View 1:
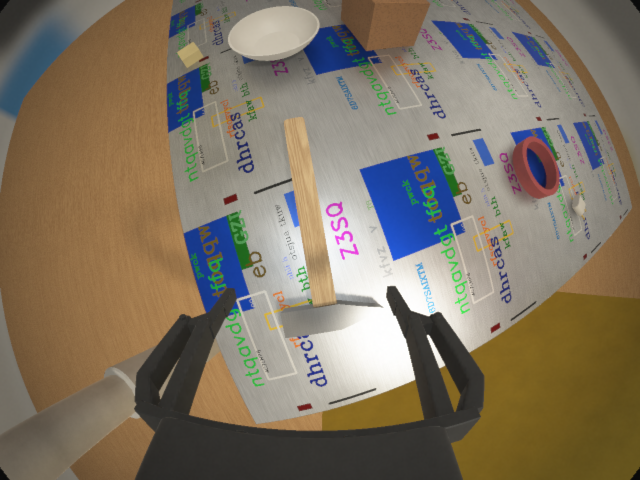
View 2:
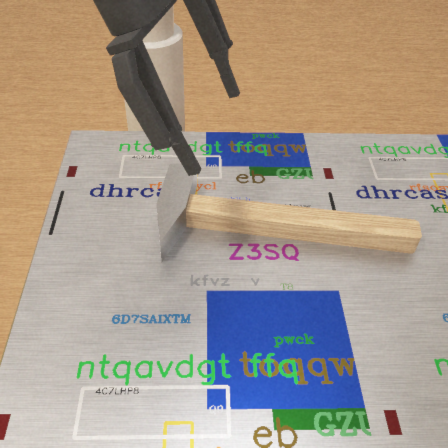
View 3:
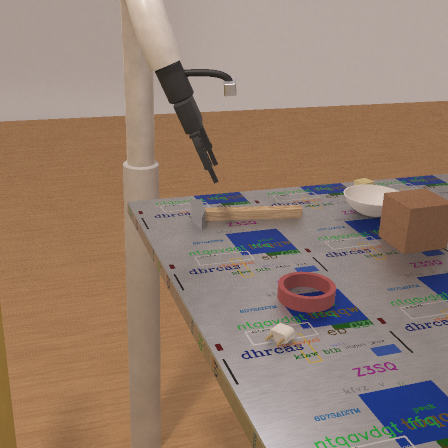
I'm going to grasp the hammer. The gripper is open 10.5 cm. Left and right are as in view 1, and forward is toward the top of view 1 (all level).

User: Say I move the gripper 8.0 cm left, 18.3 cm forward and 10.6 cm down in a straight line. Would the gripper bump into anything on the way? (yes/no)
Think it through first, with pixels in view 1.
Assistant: Path of the gripper's tip: [309, 294] to [253, 133]
Height above the table: 9.7 cm to -0.9 cm
After 16.2 cm, a finger hits the hammer at [311, 160].
Answer: yes
